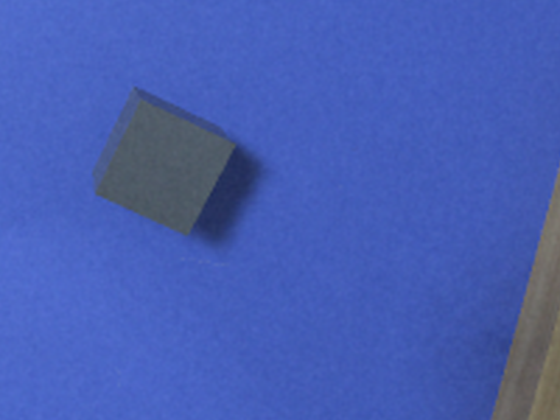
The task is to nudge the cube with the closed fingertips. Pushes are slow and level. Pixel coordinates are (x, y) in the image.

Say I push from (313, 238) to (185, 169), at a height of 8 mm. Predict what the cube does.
It slides along with almost no turn.
